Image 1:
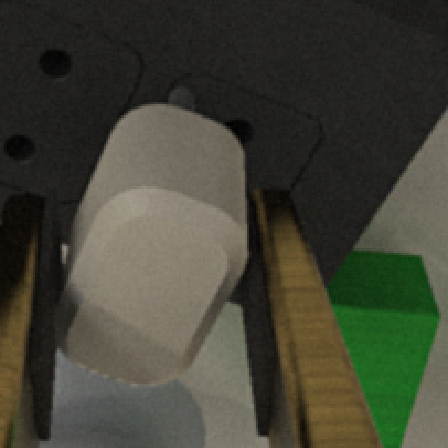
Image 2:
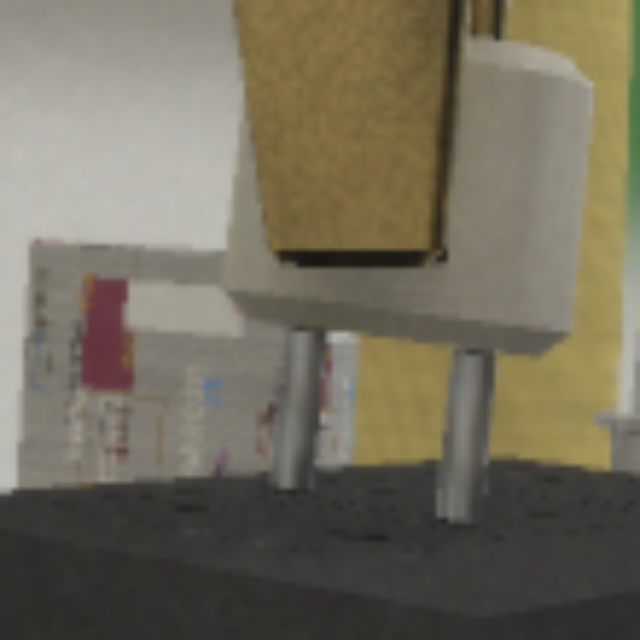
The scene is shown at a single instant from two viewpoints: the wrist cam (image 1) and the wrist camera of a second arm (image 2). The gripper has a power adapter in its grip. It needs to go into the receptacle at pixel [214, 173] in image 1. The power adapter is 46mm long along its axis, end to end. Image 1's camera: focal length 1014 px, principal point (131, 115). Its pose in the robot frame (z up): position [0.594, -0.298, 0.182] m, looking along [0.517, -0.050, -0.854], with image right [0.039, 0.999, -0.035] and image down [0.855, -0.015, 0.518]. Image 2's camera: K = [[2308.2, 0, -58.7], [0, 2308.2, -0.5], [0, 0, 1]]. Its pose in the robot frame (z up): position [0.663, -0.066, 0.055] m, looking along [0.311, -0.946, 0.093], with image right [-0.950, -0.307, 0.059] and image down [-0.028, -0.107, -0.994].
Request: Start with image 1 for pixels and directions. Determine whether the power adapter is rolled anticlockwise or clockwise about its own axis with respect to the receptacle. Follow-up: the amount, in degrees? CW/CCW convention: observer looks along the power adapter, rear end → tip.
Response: Anticlockwise, 2°

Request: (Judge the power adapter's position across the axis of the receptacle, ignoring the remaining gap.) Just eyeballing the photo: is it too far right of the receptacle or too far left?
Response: It's too far left.

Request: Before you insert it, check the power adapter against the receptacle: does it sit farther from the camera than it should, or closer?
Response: Closer

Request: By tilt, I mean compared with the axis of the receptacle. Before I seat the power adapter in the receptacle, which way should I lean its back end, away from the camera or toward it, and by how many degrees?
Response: Away from the camera, by 3 degrees.

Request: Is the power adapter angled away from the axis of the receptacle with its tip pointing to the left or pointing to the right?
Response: Right

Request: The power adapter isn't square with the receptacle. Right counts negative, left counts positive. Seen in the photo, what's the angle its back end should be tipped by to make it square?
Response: -2°

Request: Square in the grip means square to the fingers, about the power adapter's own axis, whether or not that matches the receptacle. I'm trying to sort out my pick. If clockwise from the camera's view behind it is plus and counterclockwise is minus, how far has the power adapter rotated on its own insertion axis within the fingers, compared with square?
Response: 23°
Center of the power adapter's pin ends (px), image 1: (161, 140)
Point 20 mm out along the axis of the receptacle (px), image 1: (218, 241)
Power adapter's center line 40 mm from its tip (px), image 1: (147, 276)
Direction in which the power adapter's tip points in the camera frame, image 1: [0.08, -0.47, 0.88]
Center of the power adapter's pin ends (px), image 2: (371, 508)
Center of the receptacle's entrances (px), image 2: (274, 521)
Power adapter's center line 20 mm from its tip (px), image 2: (392, 306)
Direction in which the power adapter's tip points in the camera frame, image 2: [-0.13, 0.99, -0.11]
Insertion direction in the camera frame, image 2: [-0.06, 0.99, -0.09]
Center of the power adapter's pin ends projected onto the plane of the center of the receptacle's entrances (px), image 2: (371, 518)
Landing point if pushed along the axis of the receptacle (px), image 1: (161, 137)

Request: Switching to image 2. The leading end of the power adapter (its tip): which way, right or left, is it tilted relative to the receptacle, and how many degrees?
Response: Left, 4°

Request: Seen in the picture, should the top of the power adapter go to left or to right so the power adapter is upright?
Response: left
